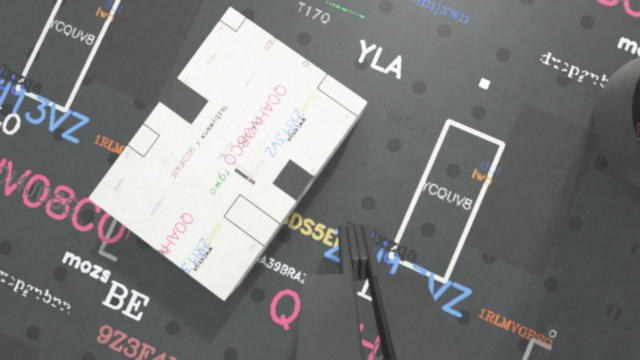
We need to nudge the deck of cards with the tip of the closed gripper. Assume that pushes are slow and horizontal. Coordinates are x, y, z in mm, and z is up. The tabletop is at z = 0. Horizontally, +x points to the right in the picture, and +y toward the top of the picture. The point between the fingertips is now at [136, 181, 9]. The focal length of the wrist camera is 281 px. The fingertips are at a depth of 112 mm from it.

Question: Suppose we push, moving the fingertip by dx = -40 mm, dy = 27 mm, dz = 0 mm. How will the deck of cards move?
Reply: It slides along with almost no turn.
